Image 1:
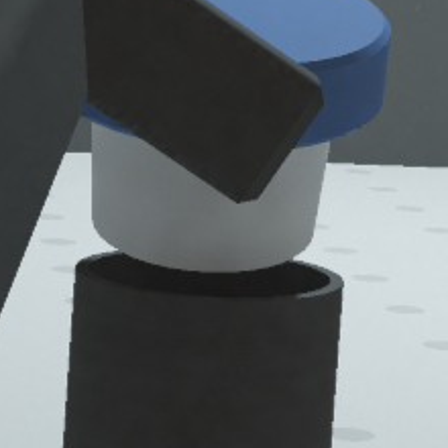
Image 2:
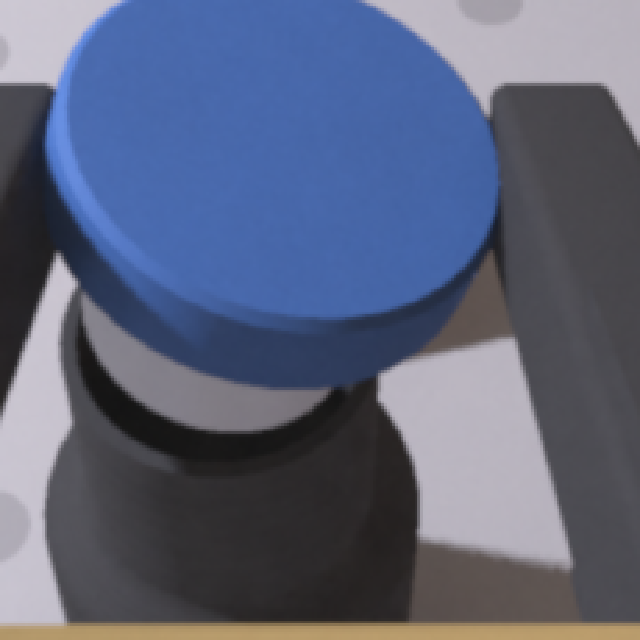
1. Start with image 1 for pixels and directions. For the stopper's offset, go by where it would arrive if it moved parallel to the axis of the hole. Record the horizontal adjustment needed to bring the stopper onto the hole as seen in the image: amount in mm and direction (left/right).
1 mm right

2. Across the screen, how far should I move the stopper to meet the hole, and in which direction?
1 mm to the right

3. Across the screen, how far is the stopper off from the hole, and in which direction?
1 mm to the left

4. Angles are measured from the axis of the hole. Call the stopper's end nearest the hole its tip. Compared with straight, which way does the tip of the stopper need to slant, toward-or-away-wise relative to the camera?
Toward the camera

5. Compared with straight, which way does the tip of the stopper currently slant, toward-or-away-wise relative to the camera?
Away from the camera
